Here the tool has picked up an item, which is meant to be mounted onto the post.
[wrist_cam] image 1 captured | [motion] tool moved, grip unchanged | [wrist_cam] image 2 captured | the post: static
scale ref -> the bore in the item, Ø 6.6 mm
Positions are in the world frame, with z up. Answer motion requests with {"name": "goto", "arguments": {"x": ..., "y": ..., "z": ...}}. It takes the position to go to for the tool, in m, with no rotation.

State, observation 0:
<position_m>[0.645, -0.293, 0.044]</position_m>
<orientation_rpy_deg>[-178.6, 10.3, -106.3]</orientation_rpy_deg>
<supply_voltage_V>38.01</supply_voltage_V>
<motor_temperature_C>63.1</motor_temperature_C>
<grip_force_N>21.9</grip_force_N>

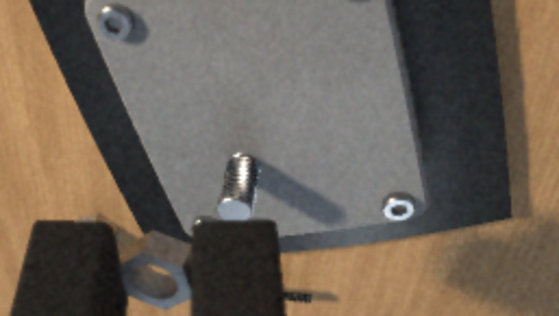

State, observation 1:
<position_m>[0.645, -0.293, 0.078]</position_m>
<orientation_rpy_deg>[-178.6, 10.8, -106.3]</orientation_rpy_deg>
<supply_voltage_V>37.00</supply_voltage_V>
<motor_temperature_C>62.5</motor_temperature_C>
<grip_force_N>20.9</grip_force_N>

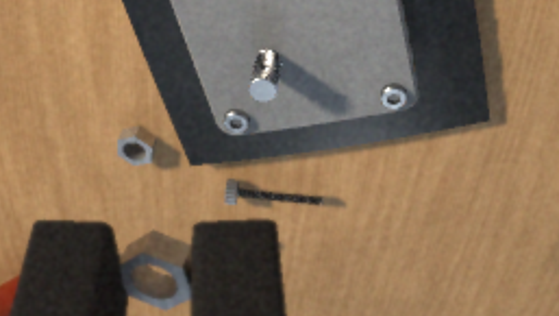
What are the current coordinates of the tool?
[0.645, -0.293, 0.078]
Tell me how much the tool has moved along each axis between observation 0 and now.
[0.000, 0.000, 0.034]
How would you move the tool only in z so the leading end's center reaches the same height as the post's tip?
{"name": "goto", "arguments": {"x": 0.645, "y": -0.293, "z": 0.029}}
